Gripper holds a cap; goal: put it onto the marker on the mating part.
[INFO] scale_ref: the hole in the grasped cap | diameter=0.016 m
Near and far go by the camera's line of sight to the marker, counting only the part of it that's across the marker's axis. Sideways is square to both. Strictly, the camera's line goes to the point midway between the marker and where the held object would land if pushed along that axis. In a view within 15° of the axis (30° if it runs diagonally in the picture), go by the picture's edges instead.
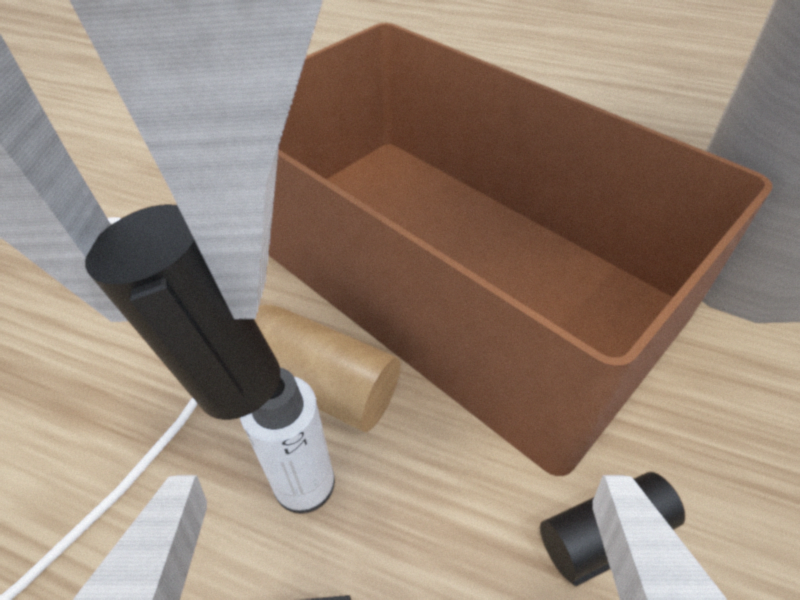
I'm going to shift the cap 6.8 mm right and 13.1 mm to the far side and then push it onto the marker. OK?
Not yet. Tilt the cap's back end 7.5° right and 4.7° to the near side, pivoting on its lower end. Then make that move, and slide it straight on.
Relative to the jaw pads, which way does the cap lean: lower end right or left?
Right
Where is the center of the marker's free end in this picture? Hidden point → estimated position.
(266, 373)
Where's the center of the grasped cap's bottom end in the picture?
(239, 382)
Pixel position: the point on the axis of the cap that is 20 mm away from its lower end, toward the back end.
(202, 328)
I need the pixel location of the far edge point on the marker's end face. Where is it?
(264, 367)
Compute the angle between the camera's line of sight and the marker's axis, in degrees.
35.5
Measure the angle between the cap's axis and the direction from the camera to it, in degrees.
41.2
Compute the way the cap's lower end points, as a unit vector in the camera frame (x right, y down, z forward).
[0.16, 0.65, 0.74]
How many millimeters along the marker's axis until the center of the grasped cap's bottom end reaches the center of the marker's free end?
19.3 mm
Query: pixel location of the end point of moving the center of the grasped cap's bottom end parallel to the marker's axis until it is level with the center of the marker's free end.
(256, 422)
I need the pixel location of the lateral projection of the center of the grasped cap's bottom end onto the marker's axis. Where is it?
(251, 331)
